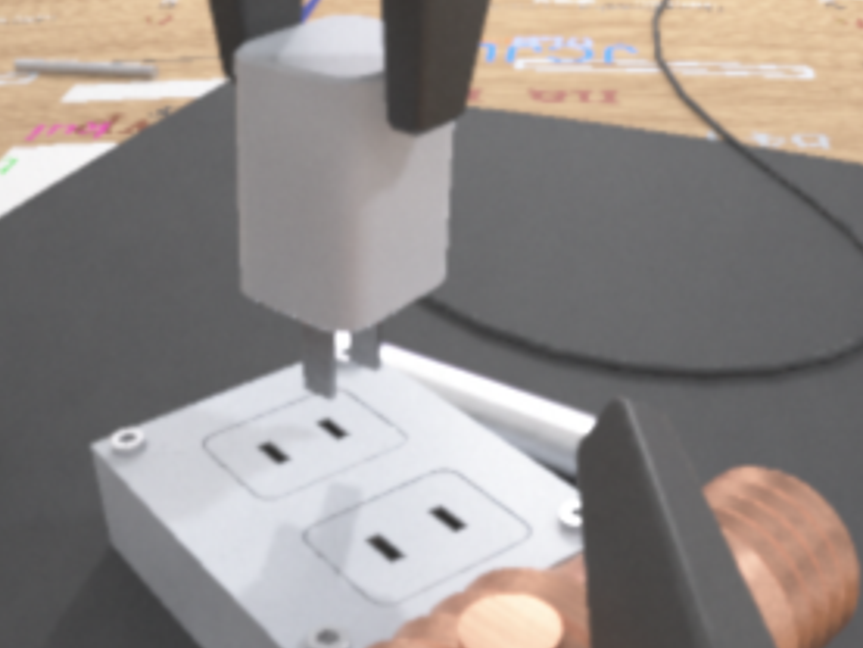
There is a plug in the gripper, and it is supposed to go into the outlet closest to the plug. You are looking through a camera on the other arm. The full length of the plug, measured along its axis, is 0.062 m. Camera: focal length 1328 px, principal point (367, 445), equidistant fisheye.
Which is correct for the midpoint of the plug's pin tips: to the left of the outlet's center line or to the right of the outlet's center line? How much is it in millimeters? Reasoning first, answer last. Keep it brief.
Leading end at (342, 380), outlet at (303, 440)
Gap along the axis ≈ 12.5 mm
Pushed straight in, it lands at (347, 438)
Its miss has a component of 43.6 px right
Scale that way ≈ 5.47 px/mm
Offset = 43.6 / 5.47 = 8.0 mm
Answer: right, 8.0 mm
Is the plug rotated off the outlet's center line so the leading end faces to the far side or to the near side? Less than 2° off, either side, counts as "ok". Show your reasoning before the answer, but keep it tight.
Leading end at (342, 380)
50 mm back along its center line: (346, 113)
If it were straight, that would be at (321, 113)
The difference has a component of 1.5 px to the near side
At about 2.05 px/mm, that's 1.5 / 2.05 = 0.7 mm
Its tail end leans asin(0.7 / 50) = 1° that way, so its leading end points to the far side
Answer: ok
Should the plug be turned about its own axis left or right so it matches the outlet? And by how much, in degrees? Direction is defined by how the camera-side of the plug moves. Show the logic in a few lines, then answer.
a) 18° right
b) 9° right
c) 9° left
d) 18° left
Across its leading end, its midline runs from (328, 374) to (356, 386)
Matched to the outlet, that would run from (332, 372) to (352, 388)
So it's rolled about 18° right
Answer: d
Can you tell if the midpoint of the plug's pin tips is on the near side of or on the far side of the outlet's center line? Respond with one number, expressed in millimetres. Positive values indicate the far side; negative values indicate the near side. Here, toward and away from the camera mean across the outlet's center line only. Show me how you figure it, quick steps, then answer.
Leading end at (342, 380), outlet at (303, 440)
Gap along the axis ≈ 12.5 mm
Pushed straight in, it lands at (347, 438)
Its miss has a component of 2.0 px to the near side
Scale that way ≈ 3.0 px/mm
Offset = 2.0 / 3.0 = 0.7 mm
Answer: -0.7
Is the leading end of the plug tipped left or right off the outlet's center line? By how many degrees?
left, 4°
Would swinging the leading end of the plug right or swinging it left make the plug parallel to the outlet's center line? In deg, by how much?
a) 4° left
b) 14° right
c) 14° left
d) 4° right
d
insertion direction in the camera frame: [0.06, 0.83, 0.55]
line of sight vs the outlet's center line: 57°
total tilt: 4°
